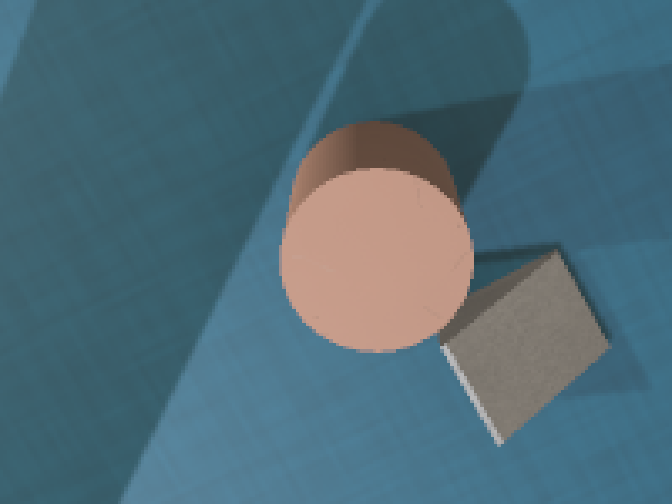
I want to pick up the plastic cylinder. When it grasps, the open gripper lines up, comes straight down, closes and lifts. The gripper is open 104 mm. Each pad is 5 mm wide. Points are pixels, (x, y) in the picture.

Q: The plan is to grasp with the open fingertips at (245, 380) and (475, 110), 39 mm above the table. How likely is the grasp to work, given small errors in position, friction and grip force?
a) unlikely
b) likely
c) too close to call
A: b
